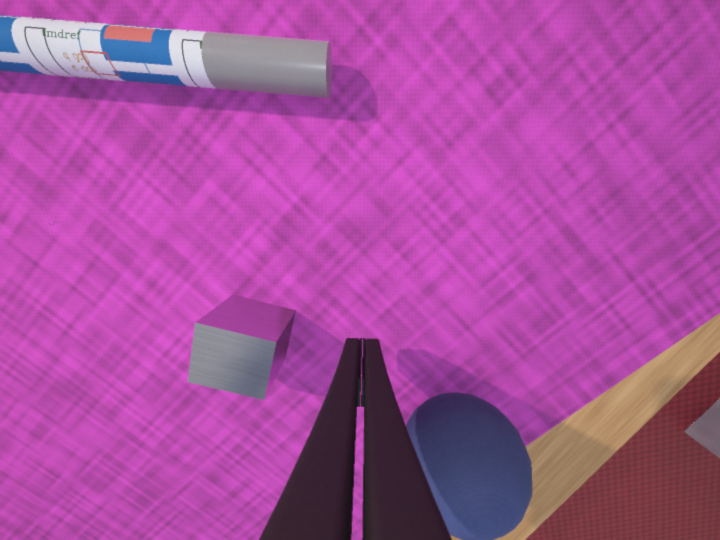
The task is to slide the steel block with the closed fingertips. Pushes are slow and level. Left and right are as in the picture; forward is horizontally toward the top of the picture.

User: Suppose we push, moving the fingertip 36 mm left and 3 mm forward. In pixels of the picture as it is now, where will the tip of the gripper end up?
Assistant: (270, 341)

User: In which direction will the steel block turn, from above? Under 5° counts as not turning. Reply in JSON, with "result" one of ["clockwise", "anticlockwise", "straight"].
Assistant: {"result": "anticlockwise"}

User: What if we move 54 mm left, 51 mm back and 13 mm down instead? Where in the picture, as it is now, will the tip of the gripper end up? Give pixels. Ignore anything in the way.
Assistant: (251, 428)
